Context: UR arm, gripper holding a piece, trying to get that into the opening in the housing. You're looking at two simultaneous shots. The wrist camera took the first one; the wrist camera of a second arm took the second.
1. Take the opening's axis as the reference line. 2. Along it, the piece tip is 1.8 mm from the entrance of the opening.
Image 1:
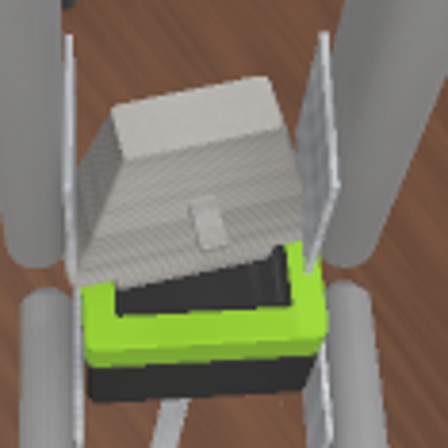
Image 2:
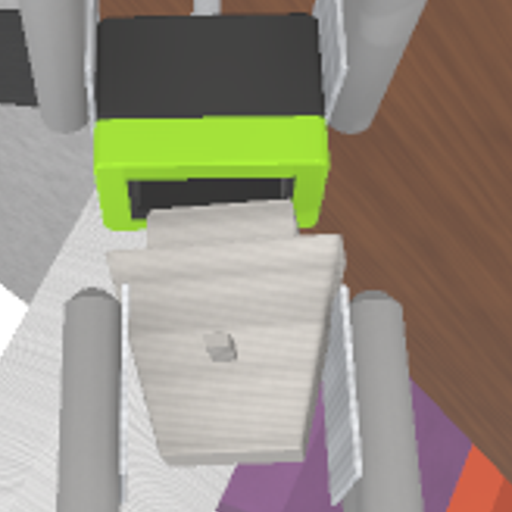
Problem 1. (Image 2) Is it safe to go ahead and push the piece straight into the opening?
Not yet. Roll the piece 9.4° clockwise, as seen from its back end. Move the piece 1.9 mm left and 3.0 mm towards the camera. Then push it straight in.
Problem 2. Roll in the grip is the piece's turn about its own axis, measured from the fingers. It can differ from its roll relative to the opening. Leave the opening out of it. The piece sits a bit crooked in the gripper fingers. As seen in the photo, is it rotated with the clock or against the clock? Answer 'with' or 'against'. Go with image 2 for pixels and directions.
against
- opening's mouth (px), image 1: (200, 263)
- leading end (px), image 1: (183, 238)
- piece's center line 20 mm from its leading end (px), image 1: (190, 169)
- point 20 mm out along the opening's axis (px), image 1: (209, 197)
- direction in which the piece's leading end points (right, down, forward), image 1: [0.02, 0.41, 0.91]
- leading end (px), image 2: (225, 219)
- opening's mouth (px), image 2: (210, 199)
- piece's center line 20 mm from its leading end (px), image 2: (229, 358)
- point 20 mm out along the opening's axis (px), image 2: (214, 339)
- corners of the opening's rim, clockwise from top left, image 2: (134, 182), (288, 180), (282, 214), (138, 216)
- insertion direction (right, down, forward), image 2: [0.00, -0.88, 0.48]
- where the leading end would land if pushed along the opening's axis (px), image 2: (224, 207)
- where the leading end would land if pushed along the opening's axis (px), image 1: (182, 243)
